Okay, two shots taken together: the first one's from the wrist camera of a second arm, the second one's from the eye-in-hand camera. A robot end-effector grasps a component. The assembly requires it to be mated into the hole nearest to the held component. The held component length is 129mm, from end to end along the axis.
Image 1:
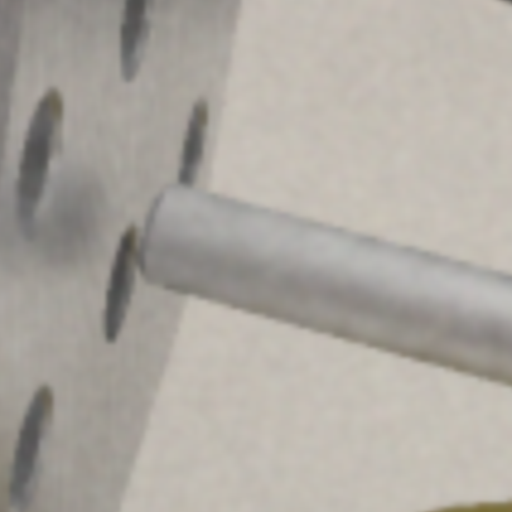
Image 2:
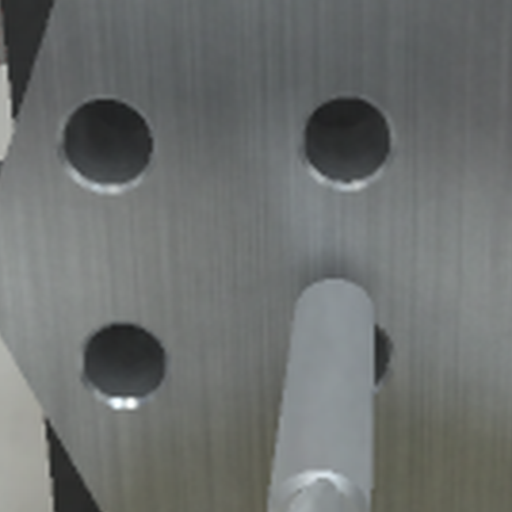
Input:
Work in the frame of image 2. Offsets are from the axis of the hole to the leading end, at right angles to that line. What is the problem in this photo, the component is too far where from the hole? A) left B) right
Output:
A
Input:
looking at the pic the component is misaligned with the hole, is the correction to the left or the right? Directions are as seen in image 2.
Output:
to the right
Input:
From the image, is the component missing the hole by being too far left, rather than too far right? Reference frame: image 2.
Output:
Yes
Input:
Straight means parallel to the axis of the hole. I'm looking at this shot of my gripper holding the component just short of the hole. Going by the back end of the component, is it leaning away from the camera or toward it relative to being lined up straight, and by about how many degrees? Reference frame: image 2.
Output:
Away from the camera, 2°
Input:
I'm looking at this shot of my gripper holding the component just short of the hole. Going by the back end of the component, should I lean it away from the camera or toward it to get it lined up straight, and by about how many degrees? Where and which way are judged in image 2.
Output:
Toward the camera, 2°
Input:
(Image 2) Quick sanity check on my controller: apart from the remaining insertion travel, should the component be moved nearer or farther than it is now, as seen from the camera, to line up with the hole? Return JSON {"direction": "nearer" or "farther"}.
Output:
{"direction": "farther"}
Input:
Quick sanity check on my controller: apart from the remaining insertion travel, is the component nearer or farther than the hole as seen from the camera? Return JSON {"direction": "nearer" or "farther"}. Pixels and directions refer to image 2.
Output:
{"direction": "nearer"}
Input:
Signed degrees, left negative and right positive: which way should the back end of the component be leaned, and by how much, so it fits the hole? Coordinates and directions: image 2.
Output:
+4°
